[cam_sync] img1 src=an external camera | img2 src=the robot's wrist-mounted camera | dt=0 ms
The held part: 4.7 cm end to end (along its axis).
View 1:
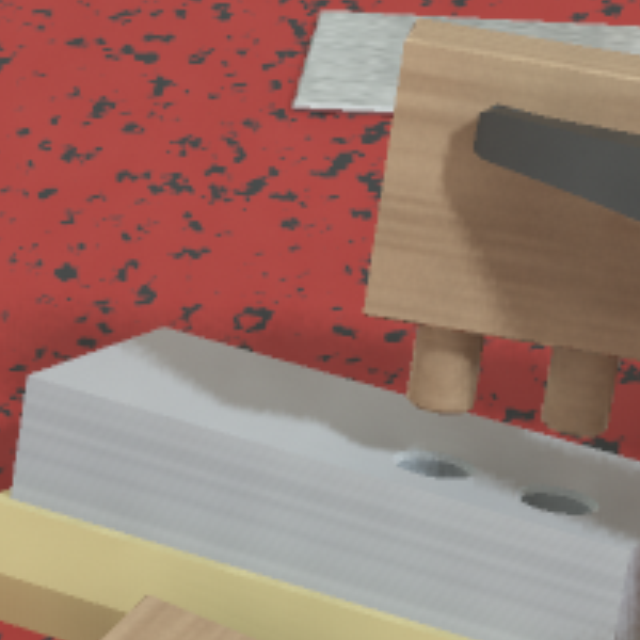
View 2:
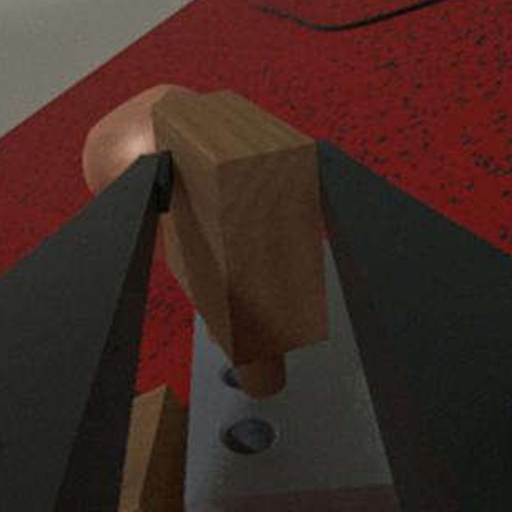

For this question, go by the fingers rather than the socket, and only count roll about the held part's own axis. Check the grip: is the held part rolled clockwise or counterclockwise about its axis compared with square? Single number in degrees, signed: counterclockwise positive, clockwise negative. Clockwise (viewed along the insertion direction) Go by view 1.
20
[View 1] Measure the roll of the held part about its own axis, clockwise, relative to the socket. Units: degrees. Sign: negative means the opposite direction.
-20
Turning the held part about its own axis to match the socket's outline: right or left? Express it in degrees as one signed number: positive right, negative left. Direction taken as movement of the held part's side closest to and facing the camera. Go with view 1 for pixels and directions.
-20
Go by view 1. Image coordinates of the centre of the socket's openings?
(495, 481)
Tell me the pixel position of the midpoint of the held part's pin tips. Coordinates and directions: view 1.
(506, 416)
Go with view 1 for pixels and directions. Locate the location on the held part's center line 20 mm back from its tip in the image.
(531, 264)
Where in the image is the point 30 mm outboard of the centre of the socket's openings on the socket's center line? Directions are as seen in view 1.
(534, 255)
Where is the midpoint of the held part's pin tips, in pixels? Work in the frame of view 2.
(245, 358)
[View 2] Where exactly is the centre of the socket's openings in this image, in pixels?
(247, 400)
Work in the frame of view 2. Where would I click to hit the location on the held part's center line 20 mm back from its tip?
(236, 260)
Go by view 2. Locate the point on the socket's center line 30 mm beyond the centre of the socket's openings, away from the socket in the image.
(234, 254)
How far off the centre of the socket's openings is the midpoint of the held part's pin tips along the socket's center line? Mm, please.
9 mm
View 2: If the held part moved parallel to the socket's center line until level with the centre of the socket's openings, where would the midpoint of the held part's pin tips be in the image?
(248, 399)
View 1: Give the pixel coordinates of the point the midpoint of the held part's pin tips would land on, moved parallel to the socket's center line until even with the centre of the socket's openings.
(495, 481)
